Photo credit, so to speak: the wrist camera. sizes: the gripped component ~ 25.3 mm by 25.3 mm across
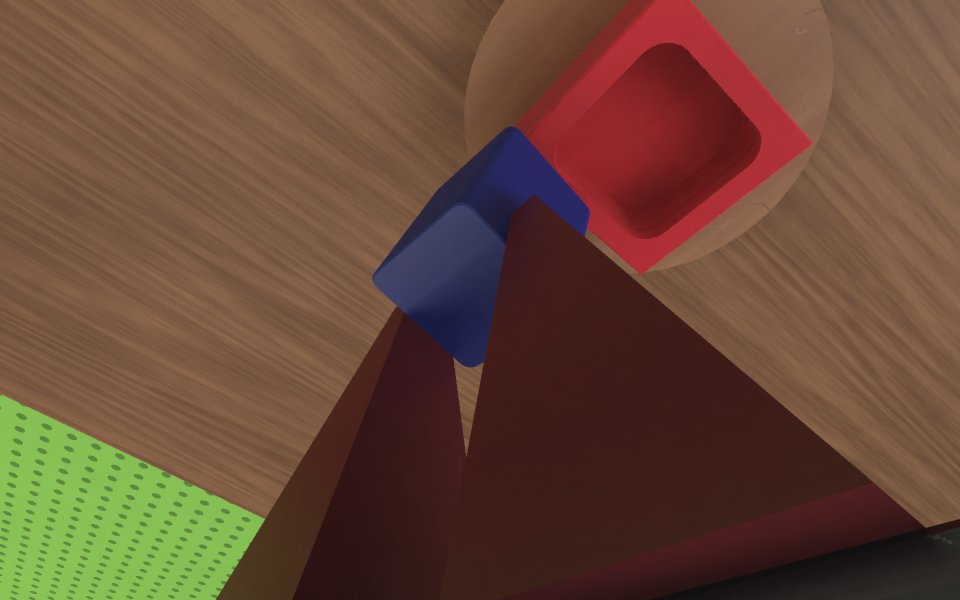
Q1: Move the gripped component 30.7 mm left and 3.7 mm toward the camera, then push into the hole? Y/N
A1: No. That move goes the wrong way. Swing the gripped component's tail end 10° right, pivoting on its leading end. Roll it 4° counterclockwise, as seen from its tail end. Move the gripped component 30.7 mm right and 3.7 mm toward the camera. Then guide it straight in.
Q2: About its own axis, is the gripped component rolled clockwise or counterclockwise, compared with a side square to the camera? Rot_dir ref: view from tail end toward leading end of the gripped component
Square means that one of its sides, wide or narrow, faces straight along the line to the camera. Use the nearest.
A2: clockwise
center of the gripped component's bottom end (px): (510, 204)
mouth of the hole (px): (654, 151)
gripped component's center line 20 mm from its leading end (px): (486, 252)
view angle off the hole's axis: 24°
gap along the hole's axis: 5.2 mm
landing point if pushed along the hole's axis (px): (511, 193)
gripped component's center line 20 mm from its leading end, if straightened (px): (505, 252)
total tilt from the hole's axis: 10°
